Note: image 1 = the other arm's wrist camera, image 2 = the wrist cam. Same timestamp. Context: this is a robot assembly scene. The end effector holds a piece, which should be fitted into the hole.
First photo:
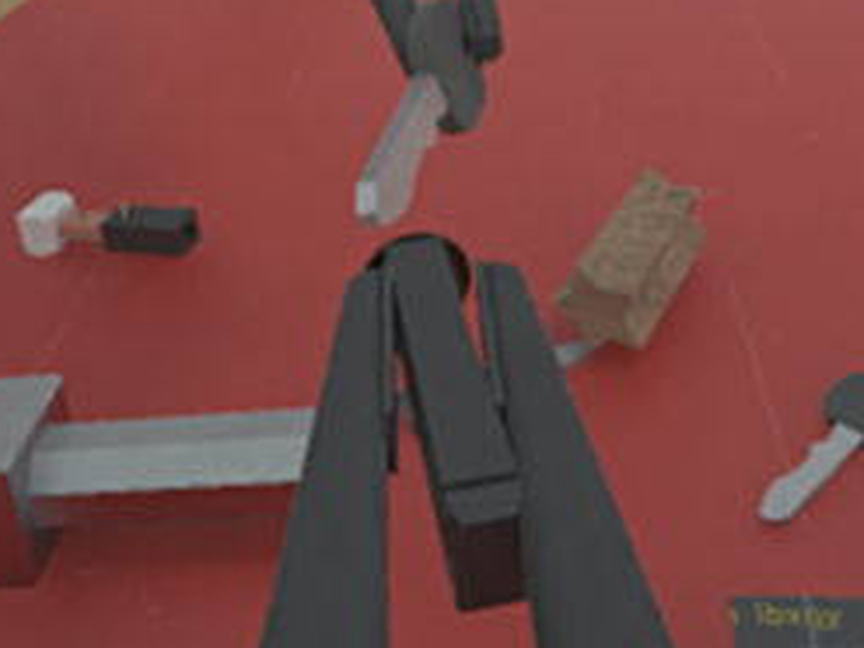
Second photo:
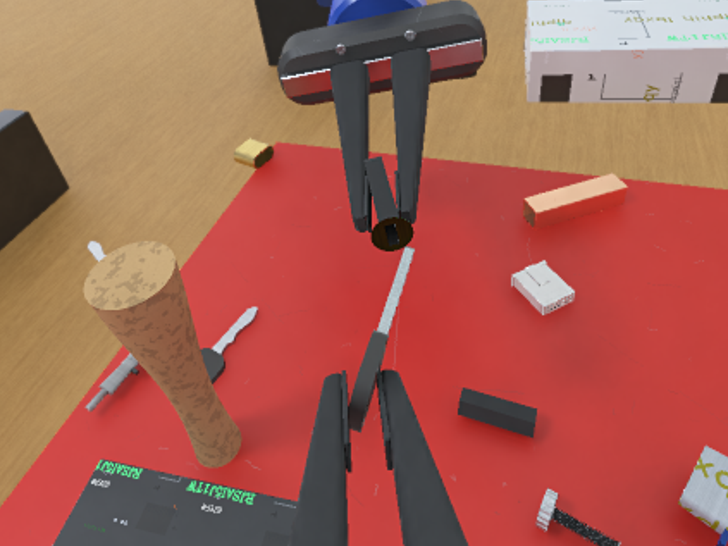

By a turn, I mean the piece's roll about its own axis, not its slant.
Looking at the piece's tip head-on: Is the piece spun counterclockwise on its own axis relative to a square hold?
Yes

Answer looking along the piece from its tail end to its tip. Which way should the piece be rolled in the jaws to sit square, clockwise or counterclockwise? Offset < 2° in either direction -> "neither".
Counterclockwise

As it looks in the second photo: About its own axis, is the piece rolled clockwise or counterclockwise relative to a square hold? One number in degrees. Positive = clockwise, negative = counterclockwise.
+9
